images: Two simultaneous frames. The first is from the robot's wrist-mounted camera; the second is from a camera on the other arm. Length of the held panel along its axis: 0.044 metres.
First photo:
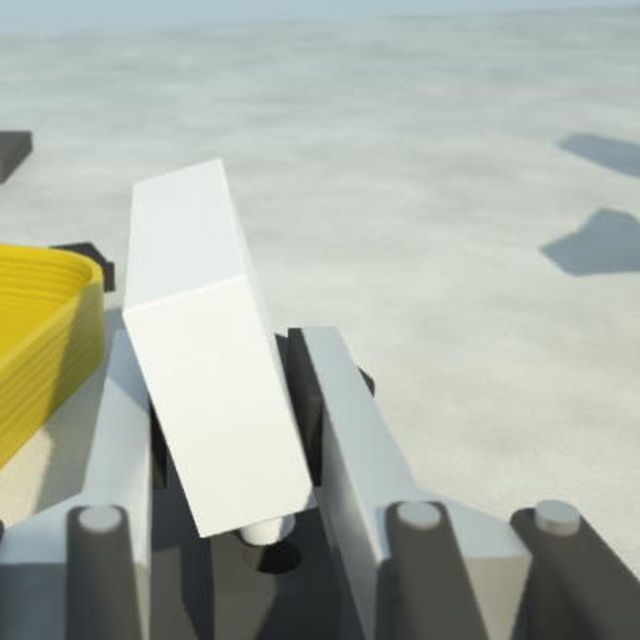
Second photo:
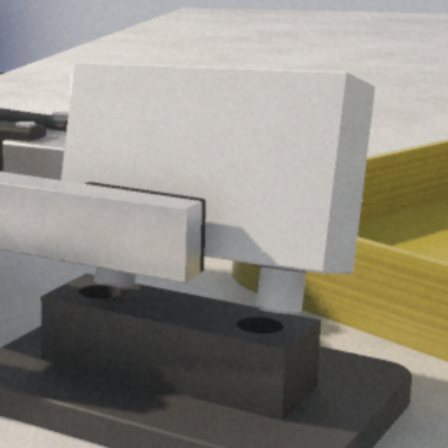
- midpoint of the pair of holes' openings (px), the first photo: (260, 489)
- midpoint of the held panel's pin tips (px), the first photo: (257, 463)
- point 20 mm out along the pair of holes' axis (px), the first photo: (260, 376)
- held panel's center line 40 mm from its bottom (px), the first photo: (187, 247)
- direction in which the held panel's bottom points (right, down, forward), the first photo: [0.30, 0.92, 0.26]
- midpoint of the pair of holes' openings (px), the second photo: (176, 307)
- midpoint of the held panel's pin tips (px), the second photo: (192, 297)
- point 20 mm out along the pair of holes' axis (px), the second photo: (178, 210)
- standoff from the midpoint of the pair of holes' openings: 3 mm
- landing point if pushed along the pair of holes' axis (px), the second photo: (192, 310)
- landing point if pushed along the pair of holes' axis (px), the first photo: (257, 478)
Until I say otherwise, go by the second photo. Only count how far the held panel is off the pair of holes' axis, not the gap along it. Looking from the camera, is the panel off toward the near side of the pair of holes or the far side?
Near side
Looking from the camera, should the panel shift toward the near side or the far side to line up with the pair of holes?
Far side
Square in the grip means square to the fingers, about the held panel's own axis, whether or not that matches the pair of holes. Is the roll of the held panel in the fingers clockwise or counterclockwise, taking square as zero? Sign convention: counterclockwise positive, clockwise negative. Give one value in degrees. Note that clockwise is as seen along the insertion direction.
0
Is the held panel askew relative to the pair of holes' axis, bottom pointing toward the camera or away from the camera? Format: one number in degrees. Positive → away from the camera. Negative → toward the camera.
-16
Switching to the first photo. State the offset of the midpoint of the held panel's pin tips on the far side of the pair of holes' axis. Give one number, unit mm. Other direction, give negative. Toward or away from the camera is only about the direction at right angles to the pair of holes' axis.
+3
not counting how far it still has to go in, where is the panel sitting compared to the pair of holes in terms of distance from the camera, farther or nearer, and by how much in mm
farther, 3 mm
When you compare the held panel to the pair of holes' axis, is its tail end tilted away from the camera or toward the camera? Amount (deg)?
toward, 4°
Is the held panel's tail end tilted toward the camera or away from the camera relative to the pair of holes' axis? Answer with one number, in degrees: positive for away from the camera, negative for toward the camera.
-4
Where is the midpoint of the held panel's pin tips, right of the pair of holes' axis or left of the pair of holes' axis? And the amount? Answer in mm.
0 mm
